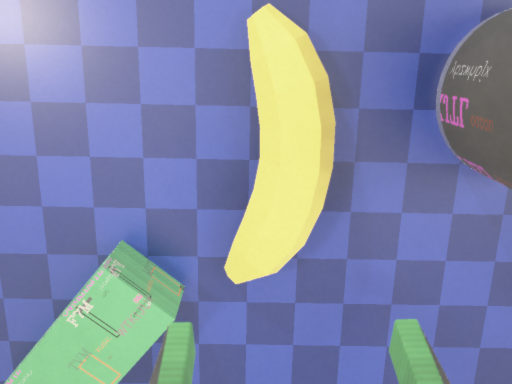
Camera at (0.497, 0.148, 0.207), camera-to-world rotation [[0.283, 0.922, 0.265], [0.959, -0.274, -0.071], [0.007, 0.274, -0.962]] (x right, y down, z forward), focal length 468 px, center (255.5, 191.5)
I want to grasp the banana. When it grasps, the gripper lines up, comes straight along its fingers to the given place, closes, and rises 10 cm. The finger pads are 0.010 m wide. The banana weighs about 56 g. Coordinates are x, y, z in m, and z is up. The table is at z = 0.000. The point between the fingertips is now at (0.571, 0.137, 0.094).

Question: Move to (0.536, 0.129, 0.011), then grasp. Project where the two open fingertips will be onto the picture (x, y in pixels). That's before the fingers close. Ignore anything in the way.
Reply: (173, 161) and (299, 160)

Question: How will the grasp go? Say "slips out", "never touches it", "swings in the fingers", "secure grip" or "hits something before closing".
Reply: hits something before closing

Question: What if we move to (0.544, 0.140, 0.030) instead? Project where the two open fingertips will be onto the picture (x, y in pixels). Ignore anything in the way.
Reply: (200, 182) and (338, 181)

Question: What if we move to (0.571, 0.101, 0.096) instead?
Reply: (71, 376) and (266, 373)

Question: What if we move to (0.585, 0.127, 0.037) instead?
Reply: (197, 292) and (332, 290)

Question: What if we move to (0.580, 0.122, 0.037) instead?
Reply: (183, 286) and (318, 284)

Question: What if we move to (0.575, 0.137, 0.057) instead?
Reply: (210, 288) and (363, 286)

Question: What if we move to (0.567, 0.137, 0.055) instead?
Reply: (204, 266) and (357, 263)

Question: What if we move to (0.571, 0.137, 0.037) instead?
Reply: (211, 253) and (349, 251)
